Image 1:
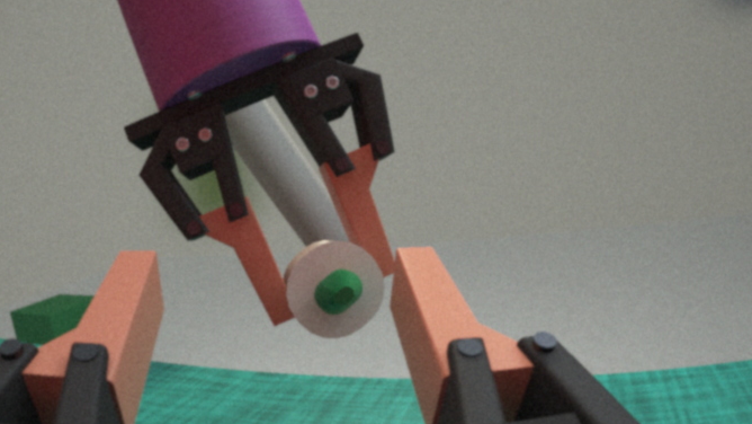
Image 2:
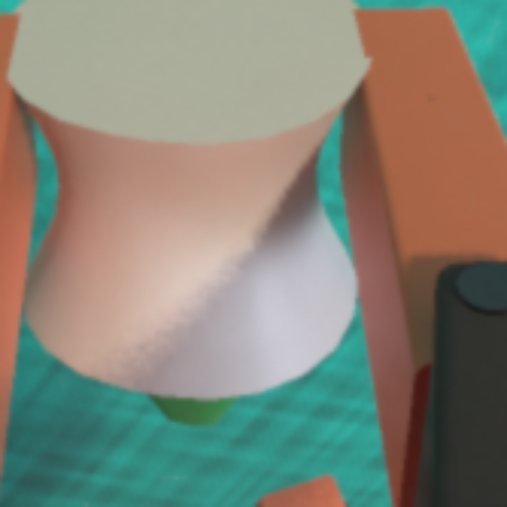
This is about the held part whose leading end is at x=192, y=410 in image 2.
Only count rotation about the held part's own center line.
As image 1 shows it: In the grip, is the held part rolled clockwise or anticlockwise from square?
anticlockwise

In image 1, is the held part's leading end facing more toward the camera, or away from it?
toward
